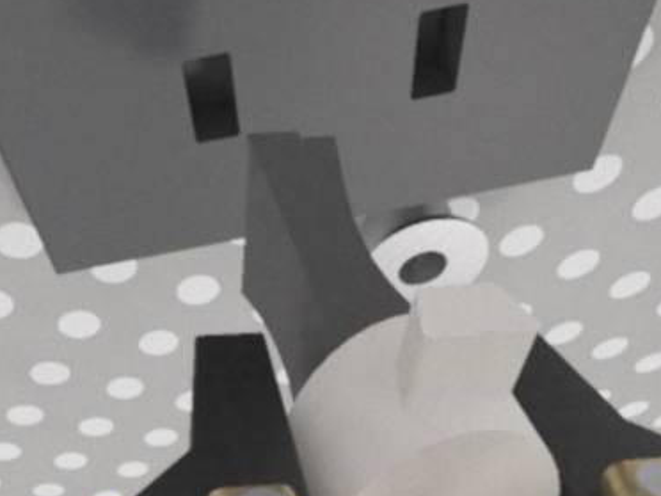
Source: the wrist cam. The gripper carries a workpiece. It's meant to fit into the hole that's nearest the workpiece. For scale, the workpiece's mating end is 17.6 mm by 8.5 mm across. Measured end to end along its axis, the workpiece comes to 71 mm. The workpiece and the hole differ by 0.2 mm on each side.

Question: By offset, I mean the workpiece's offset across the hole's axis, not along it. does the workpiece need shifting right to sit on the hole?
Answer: no
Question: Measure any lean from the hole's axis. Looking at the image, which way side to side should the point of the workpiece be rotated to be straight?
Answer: Right
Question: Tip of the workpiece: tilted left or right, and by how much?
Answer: Left by 4°
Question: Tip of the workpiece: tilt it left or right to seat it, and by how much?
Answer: Right by 4°
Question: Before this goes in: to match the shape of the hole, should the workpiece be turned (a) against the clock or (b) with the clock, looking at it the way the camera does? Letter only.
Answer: a
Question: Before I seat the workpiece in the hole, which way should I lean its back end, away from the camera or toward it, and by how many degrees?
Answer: Away from the camera, by 10 degrees.
